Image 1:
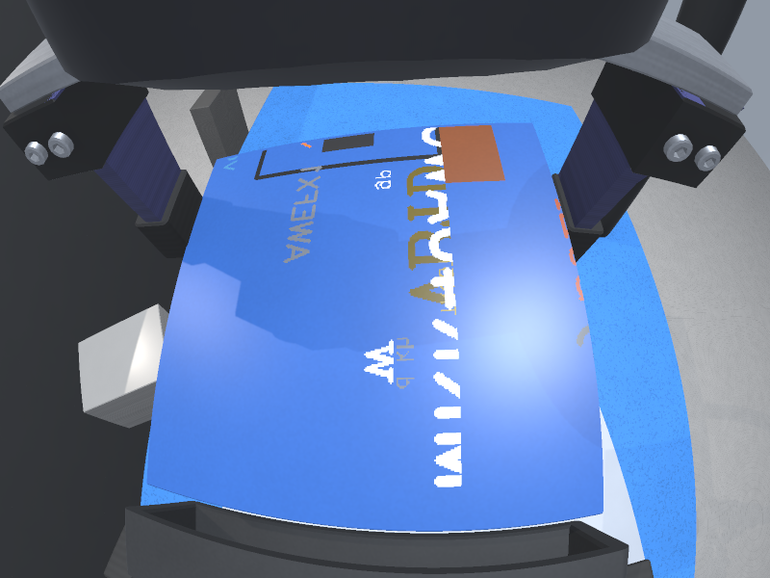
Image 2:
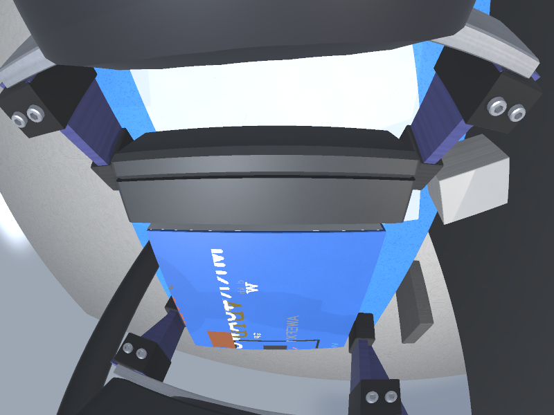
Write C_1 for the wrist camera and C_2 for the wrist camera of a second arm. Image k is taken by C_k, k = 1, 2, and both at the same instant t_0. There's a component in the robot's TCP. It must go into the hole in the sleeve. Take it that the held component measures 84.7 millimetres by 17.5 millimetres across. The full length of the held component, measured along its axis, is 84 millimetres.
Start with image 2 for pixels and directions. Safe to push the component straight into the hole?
Yes. It's lined up and straight, so slide it straight in.

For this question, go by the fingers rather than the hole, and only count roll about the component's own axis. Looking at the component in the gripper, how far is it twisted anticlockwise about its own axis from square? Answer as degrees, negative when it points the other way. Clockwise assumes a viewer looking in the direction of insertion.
-9.8
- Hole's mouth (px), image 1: (354, 546)
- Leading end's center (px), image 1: (353, 517)
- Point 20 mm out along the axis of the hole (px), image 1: (356, 445)
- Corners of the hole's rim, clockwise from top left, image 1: (144, 510), (196, 504), (569, 525), (604, 546)
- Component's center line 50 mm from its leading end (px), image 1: (362, 270)
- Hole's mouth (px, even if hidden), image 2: (264, 202)
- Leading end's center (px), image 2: (264, 217)
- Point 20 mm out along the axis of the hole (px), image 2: (265, 246)
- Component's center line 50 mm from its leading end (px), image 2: (267, 303)
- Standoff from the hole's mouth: 6.1 mm
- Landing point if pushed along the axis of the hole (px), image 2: (264, 203)
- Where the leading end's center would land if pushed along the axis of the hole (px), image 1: (353, 546)
